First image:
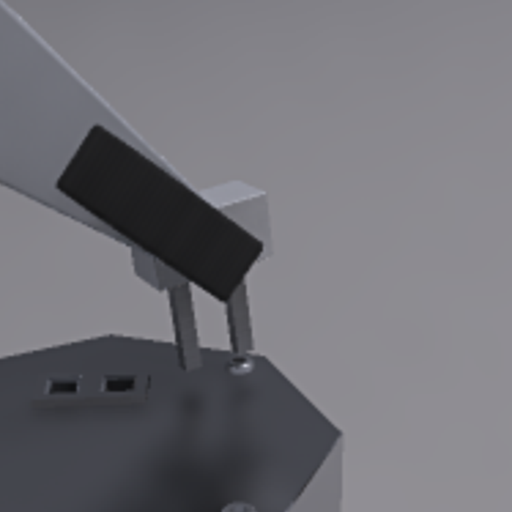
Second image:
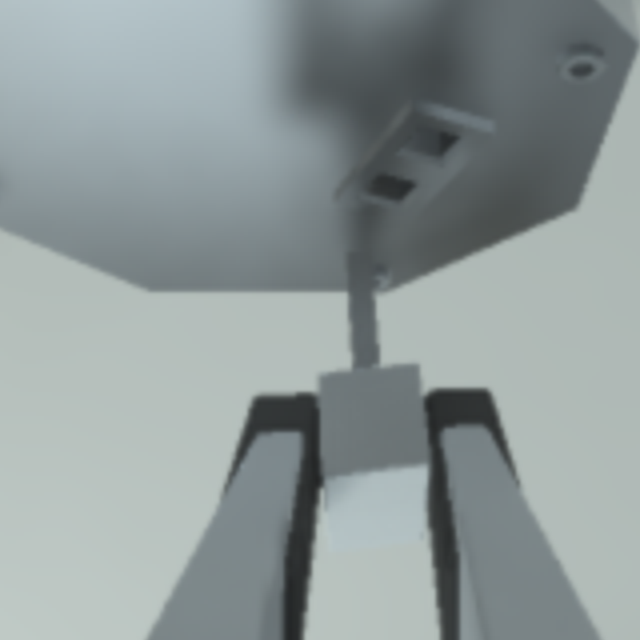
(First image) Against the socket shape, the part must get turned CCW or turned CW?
CW

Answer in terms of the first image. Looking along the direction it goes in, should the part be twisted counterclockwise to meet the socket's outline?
No.

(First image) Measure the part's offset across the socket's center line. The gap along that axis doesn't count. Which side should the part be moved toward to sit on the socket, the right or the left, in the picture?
left

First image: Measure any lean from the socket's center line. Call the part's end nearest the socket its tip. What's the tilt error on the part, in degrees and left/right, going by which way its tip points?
6° right

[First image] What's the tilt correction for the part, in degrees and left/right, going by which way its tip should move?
6° left

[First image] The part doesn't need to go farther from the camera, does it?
No, it doesn't.

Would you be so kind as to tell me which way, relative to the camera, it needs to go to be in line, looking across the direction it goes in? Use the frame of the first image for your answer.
Toward the camera

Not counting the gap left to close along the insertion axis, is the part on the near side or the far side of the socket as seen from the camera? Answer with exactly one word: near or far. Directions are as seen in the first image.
far
